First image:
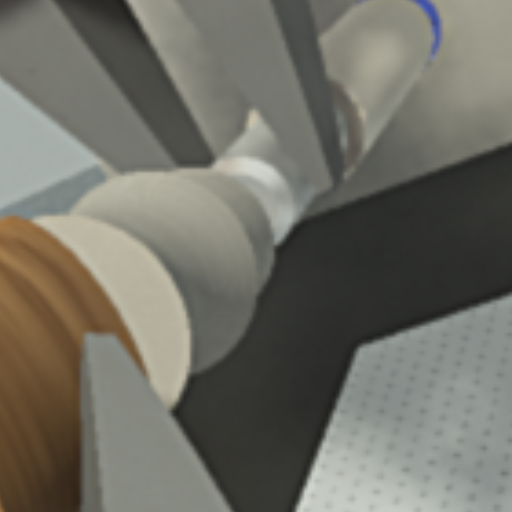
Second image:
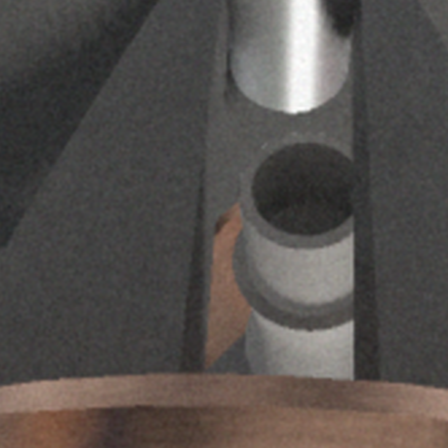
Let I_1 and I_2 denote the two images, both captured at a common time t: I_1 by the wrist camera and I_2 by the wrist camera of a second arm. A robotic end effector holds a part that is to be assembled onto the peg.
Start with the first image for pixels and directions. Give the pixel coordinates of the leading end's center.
[196, 244]
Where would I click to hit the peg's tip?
[239, 210]
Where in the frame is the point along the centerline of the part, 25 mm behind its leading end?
[139, 286]
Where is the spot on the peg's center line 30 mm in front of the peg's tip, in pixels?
[183, 275]
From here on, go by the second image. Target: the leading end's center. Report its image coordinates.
[306, 187]
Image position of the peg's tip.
[289, 69]
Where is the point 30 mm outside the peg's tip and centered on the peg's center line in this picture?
[285, 178]
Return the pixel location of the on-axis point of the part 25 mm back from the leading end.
[311, 270]
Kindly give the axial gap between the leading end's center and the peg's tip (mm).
28
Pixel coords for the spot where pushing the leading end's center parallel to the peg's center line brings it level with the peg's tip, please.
[312, 86]
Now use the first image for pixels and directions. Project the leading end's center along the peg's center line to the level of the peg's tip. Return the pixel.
[247, 186]
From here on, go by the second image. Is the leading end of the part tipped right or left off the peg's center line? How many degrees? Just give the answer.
4 degrees left
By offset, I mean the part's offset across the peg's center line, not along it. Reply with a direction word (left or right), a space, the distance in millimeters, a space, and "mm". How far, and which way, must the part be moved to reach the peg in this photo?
left 3 mm
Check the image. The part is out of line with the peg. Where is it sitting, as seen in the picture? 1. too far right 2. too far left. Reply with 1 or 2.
1
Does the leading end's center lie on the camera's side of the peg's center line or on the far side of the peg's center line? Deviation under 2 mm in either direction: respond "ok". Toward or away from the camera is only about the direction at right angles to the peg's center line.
camera's side
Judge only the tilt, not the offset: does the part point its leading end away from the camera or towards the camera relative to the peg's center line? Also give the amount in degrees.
6 degrees away
